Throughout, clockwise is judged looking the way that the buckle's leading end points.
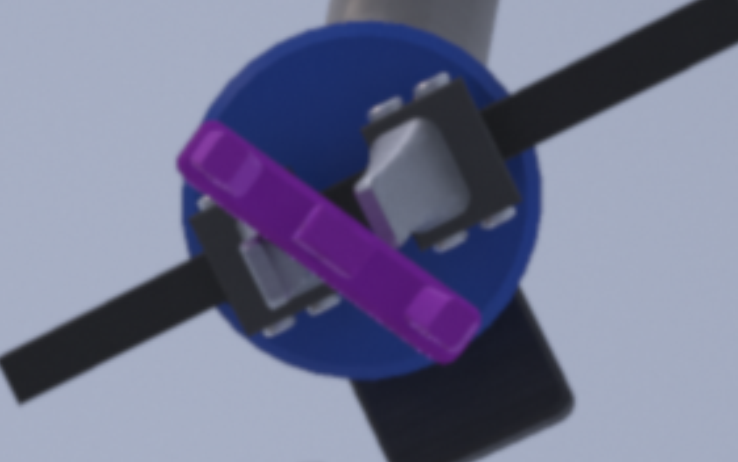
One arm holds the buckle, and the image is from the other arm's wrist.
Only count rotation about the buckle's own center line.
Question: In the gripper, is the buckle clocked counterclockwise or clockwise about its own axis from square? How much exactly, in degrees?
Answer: clockwise, 27°
